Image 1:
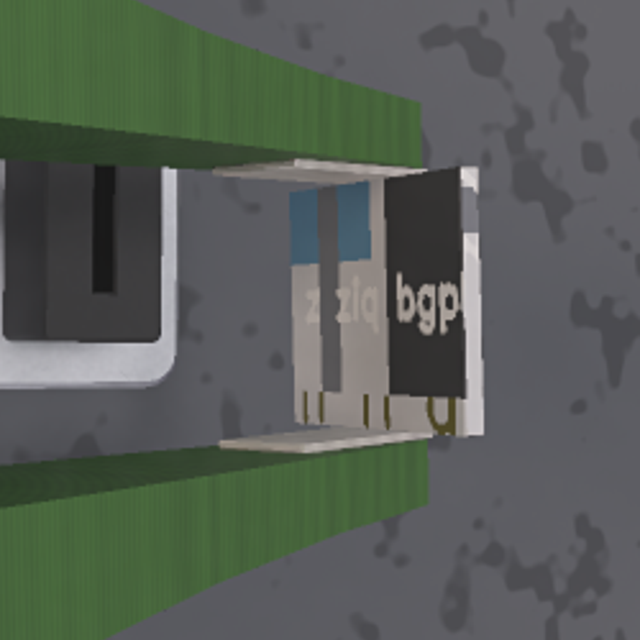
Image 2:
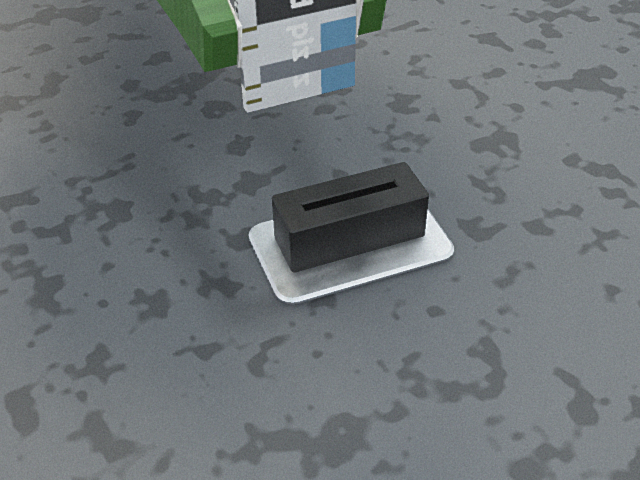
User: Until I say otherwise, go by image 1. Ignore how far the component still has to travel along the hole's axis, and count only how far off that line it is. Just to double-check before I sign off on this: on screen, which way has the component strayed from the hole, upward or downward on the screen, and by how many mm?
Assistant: Downward, 15 mm
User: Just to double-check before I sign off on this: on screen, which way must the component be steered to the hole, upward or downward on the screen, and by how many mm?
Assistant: Upward, 15 mm
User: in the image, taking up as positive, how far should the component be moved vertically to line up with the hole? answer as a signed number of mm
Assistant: +15 mm
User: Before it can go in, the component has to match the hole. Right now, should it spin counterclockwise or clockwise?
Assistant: clockwise
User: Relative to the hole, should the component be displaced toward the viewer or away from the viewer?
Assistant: Toward the viewer
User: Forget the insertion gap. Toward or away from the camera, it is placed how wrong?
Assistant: Too far away from the camera
